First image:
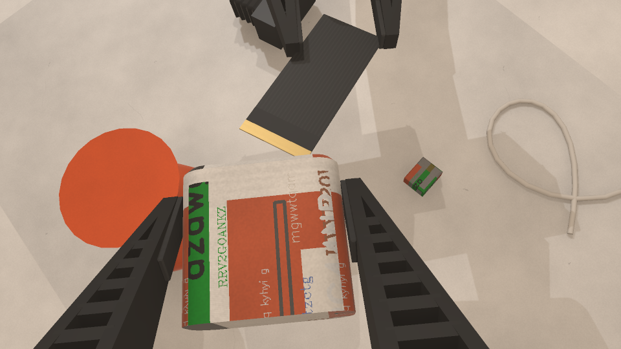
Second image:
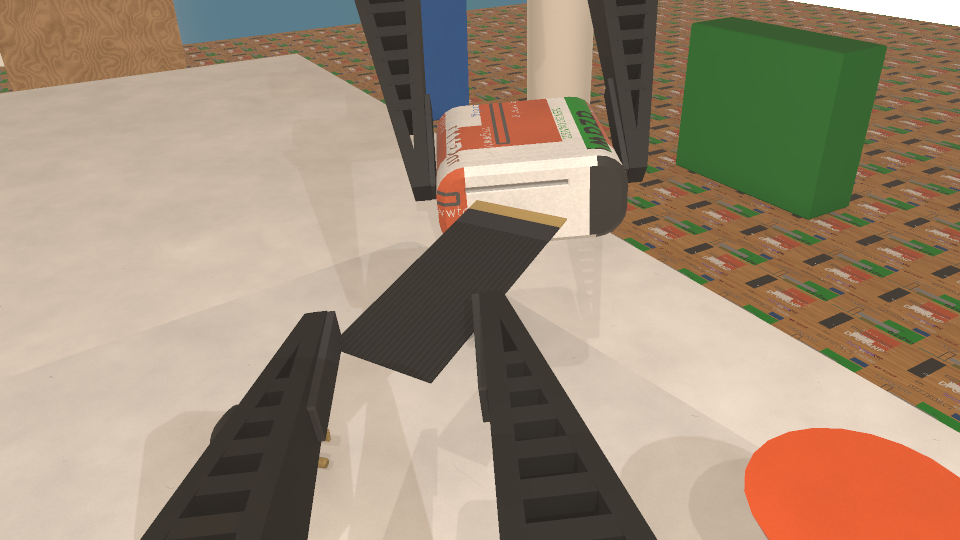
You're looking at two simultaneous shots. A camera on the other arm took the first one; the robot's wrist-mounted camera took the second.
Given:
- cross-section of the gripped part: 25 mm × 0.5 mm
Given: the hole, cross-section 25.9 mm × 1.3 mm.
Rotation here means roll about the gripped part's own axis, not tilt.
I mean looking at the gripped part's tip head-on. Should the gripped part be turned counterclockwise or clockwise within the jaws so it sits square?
Counterclockwise
